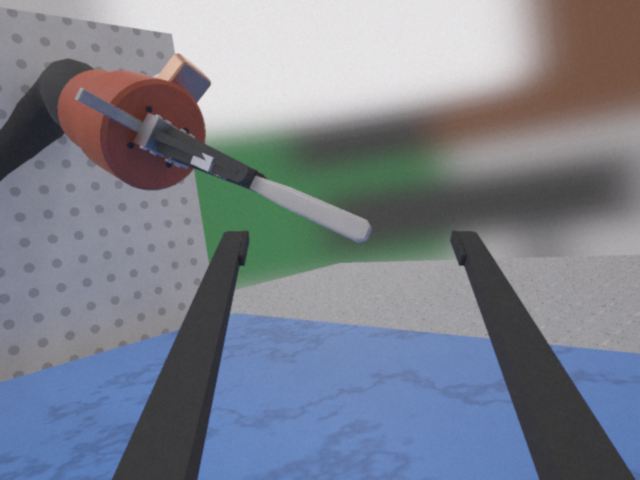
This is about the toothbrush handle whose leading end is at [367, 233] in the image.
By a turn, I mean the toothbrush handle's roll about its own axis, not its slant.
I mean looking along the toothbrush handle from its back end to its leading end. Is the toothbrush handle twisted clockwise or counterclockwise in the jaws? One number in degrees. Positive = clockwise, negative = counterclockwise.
8
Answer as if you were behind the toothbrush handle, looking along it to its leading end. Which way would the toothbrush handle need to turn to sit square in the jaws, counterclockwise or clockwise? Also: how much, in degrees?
Counterclockwise, 8°
